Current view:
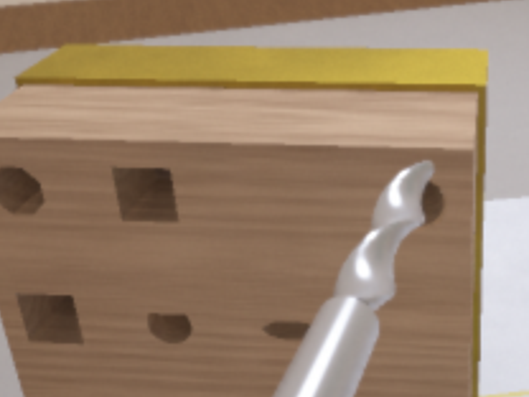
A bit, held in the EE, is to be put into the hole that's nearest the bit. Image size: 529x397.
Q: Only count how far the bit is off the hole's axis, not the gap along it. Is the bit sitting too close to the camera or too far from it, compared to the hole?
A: Too close
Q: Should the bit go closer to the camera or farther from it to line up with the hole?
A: Farther
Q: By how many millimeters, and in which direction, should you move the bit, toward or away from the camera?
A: 14 mm away from the camera
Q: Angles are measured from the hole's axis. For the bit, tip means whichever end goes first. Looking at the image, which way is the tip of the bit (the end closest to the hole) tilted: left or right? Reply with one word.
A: right
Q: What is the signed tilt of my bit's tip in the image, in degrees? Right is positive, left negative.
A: 6.4°
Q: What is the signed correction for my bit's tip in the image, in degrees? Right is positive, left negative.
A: -6.4°
